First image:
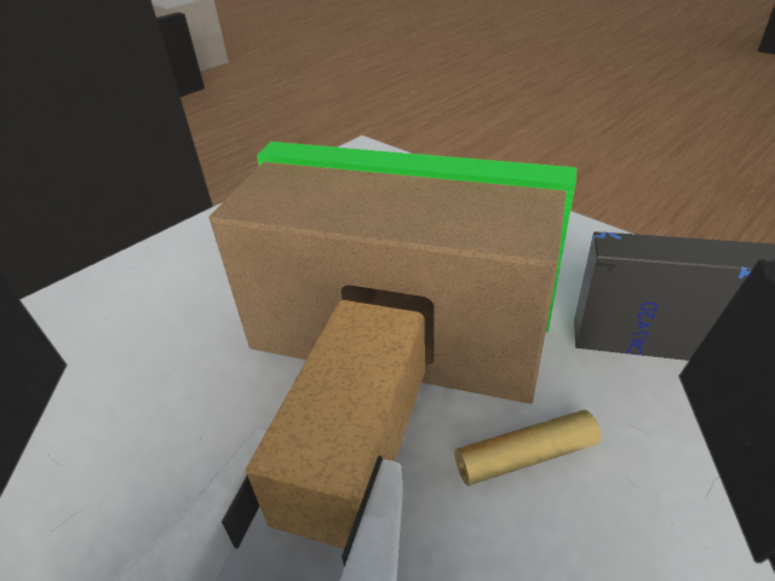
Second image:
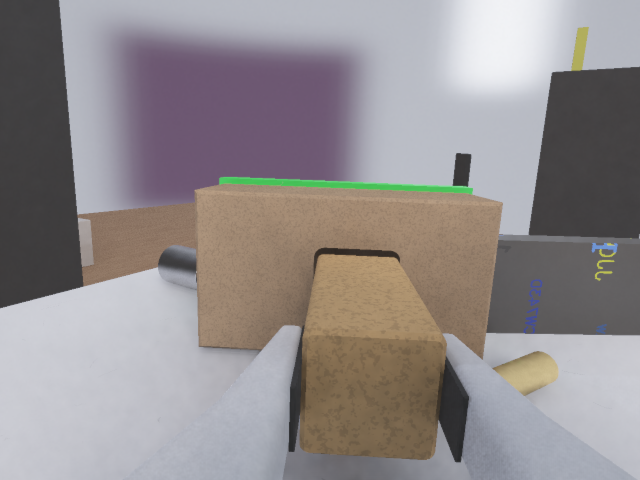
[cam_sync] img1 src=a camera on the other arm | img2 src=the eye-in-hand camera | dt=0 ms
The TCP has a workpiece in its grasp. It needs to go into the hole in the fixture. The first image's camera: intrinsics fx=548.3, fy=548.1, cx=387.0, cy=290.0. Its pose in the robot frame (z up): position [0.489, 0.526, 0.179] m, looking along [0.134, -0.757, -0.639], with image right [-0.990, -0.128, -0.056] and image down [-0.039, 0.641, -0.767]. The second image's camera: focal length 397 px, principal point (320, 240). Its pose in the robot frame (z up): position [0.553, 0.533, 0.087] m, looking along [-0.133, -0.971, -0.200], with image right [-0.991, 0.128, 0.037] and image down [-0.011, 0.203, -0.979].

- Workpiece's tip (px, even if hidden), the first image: (383, 336)
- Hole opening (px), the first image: (388, 326)
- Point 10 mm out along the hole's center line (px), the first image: (380, 344)
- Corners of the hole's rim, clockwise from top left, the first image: (339, 283), (434, 298), (434, 366), (349, 350)
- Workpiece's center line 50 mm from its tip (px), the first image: (335, 446)
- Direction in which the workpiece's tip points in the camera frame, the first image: [0.29, -0.63, 0.72]
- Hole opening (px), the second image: (355, 290)
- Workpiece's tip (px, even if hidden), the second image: (355, 293)
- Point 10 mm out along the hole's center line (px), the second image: (356, 298)
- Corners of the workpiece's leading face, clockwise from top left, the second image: (320, 256), (395, 259), (390, 329), (317, 326)
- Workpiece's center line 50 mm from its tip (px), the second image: (364, 351)
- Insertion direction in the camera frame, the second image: [0.04, -0.20, 0.98]
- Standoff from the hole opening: 6.2 mm
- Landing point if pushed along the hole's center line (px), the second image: (355, 288)
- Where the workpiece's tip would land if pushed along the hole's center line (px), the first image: (388, 324)
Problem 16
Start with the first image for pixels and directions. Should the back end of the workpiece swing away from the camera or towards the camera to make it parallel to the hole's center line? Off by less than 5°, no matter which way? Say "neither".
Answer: neither
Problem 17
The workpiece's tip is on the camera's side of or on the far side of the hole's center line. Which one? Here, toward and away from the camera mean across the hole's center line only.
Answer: Camera's side
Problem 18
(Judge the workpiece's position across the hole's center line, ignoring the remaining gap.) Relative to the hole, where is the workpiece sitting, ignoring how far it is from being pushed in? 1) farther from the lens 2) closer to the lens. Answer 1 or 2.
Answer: 2
